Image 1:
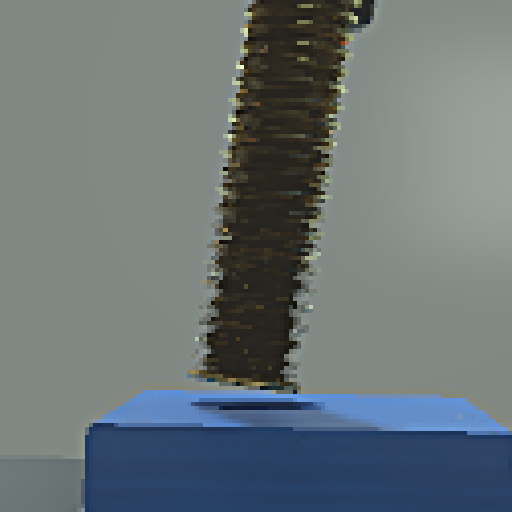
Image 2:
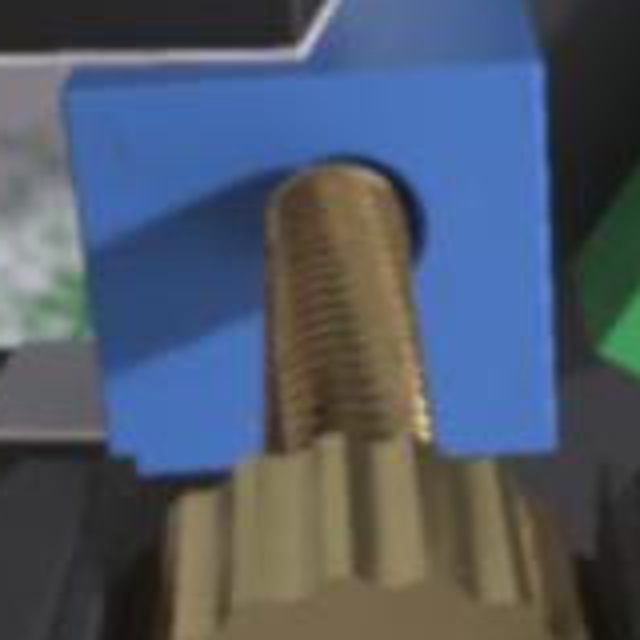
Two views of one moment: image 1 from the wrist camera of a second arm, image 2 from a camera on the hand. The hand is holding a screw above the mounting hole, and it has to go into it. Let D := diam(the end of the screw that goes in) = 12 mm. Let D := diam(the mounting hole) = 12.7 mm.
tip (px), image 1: (243, 385)
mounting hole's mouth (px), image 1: (258, 405)
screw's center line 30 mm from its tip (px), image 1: (288, 97)
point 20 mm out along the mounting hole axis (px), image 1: (265, 208)
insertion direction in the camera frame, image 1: [-0.03, 0.99, -0.11]
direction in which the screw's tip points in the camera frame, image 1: [-0.15, 0.98, -0.16]
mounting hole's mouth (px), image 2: (345, 229)
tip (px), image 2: (333, 222)
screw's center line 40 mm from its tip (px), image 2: (354, 538)
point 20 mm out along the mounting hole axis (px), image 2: (340, 337)
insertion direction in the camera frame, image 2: [-0.01, -0.35, 0.94]
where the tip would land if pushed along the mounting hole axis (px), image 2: (334, 212)
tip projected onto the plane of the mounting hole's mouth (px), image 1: (242, 405)

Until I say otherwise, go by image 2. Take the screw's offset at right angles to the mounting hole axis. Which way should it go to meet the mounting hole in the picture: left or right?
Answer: Right

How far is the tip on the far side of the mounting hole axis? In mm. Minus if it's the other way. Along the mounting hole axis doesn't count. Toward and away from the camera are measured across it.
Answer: -2

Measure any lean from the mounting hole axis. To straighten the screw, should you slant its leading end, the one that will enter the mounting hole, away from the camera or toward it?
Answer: away

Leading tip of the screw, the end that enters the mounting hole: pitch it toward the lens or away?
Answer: Away

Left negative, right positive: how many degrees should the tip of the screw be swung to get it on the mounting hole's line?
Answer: 4°

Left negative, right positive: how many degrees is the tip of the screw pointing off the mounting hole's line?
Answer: -4°

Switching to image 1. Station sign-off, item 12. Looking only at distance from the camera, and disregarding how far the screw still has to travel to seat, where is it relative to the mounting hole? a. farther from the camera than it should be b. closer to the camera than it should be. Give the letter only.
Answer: b

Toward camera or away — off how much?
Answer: 1 mm toward the camera.
